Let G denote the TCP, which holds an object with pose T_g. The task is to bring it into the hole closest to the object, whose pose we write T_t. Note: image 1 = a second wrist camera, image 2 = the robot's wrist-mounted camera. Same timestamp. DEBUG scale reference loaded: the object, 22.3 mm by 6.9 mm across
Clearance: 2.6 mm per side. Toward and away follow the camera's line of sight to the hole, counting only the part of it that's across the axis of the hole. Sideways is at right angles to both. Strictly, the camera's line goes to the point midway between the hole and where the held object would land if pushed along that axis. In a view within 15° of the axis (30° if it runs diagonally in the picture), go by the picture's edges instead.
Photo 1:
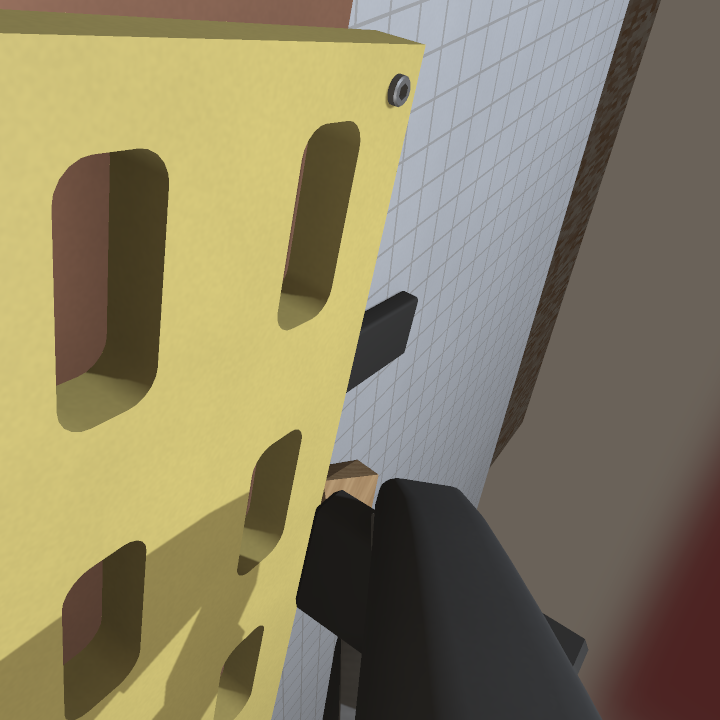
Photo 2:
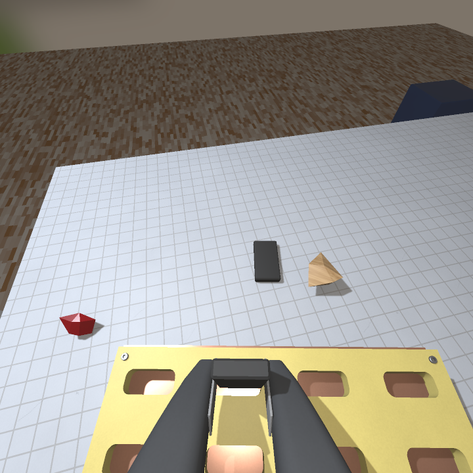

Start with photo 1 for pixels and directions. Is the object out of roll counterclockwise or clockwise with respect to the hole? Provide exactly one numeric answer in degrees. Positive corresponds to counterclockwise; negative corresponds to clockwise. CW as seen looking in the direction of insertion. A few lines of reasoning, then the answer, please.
Across its tip, its midline runs from (305, 556) to (324, 538)
Matched to the hole, that would run from (305, 556) to (324, 538)
So it's rolled about 0°
Answer: 0
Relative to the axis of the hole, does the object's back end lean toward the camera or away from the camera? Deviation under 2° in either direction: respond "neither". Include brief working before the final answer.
If it were straight, the object would be seen about 72° from end-on
It's seen about 72° from end-on
Its back end leans 72 - 72 = 0°
Answer: neither
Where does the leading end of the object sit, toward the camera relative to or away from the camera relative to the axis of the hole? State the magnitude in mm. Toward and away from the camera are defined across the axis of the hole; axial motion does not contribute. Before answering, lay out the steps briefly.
Tip at (314, 547), hole at (269, 504)
Gap along the axis ≈ 9.8 mm
Pushed straight in, it lands at (267, 515)
Its miss has a component of 4.5 px away from the camera
Scale that way ≈ 2.38 px/mm
Offset = 4.5 / 2.38 = 1.9 mm
Answer: Away, 1.9 mm
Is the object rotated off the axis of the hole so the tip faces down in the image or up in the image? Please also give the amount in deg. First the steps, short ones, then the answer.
Tip at (314, 547)
10 mm back along its center line: (366, 581)
If it were straight, that would be at (366, 581)
The difference has a component of 0.0 px down in the image
At about 6.78 px/mm, that's 0.0 / 6.78 = 0.0 mm
Its back end leans asin(0.0 / 10) = 0° that way
Answer: 0°
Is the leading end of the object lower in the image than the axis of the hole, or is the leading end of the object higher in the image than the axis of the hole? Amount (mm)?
Lower, 1.6 mm
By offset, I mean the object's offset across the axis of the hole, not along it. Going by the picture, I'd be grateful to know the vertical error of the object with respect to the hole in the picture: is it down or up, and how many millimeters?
Down, 1.6 mm
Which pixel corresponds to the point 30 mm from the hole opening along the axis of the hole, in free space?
(427, 608)
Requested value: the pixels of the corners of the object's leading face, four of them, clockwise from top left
(316, 507), (335, 491), (313, 581), (295, 599)
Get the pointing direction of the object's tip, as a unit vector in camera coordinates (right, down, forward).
[-0.82, -0.42, 0.39]
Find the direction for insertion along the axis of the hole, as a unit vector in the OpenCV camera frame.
[-0.82, -0.42, 0.39]
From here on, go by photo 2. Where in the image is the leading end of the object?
(240, 380)
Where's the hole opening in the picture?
(236, 382)
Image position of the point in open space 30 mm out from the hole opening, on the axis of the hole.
(235, 375)
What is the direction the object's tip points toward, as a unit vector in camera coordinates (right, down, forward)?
[0.00, 0.59, 0.81]
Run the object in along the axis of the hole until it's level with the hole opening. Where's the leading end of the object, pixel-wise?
(240, 382)
